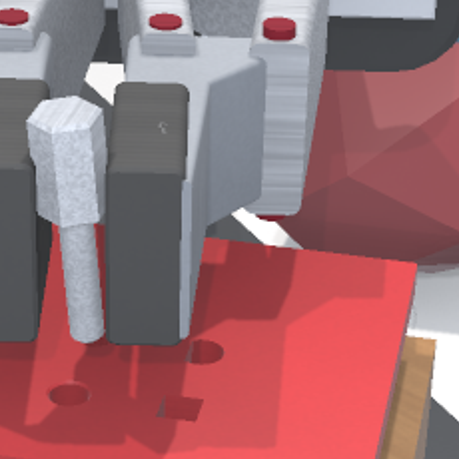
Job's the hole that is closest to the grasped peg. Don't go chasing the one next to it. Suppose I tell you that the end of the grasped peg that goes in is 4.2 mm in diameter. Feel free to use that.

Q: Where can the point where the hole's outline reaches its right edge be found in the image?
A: (89, 392)

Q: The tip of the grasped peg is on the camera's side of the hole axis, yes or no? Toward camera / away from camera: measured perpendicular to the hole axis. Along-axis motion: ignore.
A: No

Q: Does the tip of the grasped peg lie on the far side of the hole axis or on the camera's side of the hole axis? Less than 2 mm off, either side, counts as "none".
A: none

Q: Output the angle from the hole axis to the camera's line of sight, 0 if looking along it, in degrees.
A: 56°

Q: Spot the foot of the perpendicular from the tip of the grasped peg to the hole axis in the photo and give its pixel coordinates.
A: (68, 339)

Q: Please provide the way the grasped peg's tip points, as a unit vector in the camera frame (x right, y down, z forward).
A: [0.03, 0.83, 0.56]

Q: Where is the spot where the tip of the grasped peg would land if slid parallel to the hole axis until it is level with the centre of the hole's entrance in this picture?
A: (88, 389)

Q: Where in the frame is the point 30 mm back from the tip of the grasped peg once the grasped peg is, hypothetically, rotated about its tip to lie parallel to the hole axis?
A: (85, 119)

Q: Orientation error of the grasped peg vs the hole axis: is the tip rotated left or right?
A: Right

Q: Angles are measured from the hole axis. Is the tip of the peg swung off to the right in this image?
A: Yes.

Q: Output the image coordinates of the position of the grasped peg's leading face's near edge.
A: (88, 343)

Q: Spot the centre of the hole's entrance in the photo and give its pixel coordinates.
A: (69, 393)

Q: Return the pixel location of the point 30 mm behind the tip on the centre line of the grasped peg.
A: (65, 124)

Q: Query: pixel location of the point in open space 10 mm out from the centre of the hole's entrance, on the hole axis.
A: (68, 326)

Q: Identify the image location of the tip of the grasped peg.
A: (87, 336)
